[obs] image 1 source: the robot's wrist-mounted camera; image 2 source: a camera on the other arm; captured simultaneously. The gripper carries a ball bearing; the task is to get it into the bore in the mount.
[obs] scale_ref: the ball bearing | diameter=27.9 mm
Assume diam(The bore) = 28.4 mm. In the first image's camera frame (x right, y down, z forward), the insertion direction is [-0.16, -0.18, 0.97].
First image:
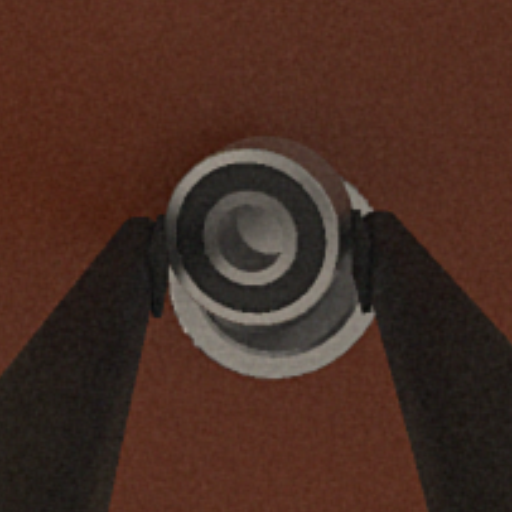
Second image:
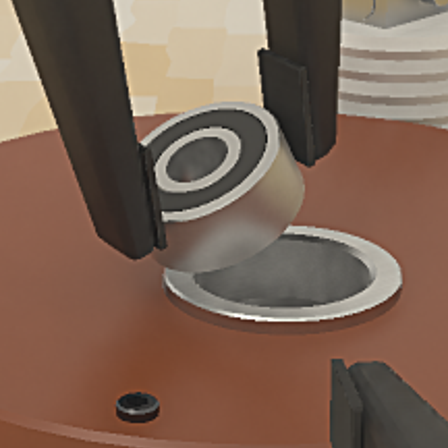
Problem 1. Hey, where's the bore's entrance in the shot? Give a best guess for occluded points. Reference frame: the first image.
(280, 272)

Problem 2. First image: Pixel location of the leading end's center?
(268, 221)

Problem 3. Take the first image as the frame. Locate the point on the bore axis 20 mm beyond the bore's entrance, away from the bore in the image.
(313, 303)

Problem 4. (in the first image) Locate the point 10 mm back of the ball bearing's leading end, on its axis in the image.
(252, 236)

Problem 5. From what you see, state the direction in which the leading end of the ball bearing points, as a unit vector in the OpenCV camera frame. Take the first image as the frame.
[0.33, -0.21, 0.92]

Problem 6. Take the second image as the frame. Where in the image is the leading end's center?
(222, 210)

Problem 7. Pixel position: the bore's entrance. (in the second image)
(281, 268)

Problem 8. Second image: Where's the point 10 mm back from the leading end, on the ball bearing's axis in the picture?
(200, 166)

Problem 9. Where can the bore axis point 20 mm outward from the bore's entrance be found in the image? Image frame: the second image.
(284, 151)

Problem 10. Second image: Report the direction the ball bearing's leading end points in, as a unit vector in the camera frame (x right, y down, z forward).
[0.44, 0.66, 0.61]

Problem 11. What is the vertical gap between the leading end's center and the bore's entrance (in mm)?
7.7 mm

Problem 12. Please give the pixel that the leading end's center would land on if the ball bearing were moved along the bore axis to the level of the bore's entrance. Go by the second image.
(222, 254)

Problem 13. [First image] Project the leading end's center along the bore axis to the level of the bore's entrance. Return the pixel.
(257, 212)

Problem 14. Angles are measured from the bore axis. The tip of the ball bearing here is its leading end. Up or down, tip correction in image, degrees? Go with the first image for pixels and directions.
Down 2.1°

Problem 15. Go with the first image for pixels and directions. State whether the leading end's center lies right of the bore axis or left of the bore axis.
Left

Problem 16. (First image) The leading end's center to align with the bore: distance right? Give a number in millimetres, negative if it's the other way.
4.2

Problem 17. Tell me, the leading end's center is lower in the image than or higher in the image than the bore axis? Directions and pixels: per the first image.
Higher

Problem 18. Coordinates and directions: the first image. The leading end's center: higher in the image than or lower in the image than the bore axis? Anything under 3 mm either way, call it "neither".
Higher
